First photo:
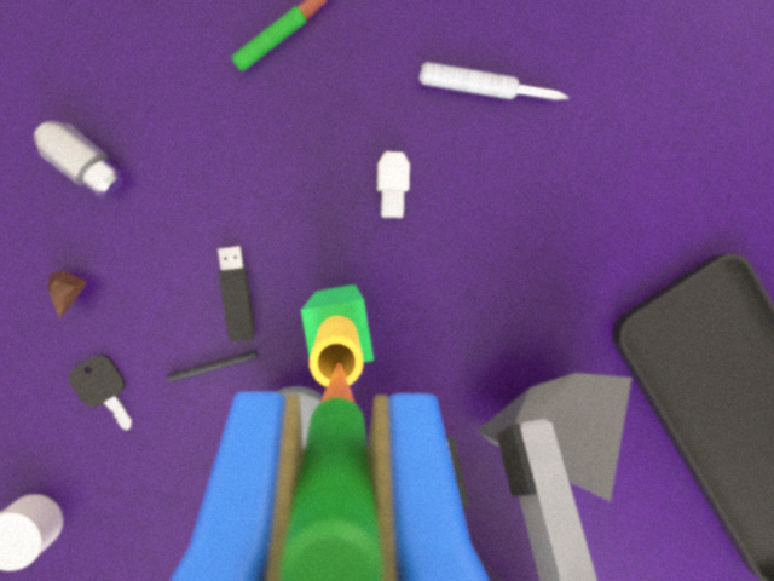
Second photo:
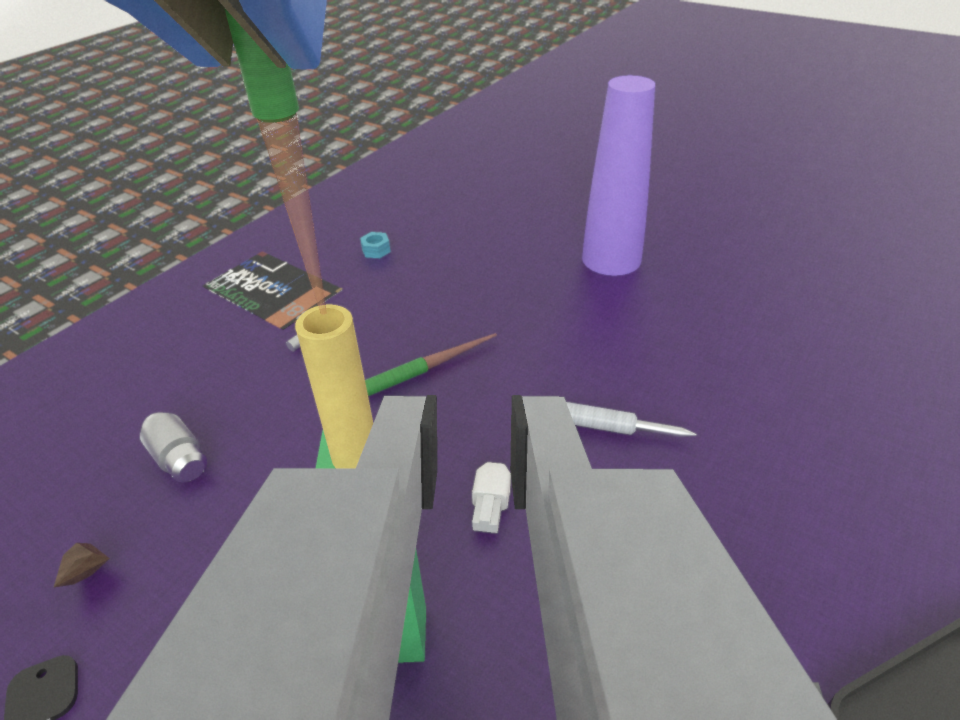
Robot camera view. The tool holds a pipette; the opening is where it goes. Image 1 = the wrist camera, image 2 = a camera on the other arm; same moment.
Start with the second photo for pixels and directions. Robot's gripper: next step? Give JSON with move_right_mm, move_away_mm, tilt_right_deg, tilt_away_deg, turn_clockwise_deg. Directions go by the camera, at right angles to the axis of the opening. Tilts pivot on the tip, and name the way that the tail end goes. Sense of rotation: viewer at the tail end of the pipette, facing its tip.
{"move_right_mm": -0.4, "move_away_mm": 0.7, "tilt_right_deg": 0, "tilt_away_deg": 0, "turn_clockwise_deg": 0}
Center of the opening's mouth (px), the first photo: (336, 362)
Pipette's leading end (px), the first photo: (339, 365)
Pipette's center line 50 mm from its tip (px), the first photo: (337, 422)
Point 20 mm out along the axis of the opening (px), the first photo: (335, 378)
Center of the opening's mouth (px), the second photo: (323, 320)
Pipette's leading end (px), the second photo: (323, 312)
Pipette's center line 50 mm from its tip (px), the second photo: (276, 115)
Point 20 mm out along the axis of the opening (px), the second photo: (307, 253)
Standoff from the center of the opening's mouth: 2.9 mm
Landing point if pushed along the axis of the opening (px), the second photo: (325, 321)
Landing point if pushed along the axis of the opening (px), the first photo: (339, 363)
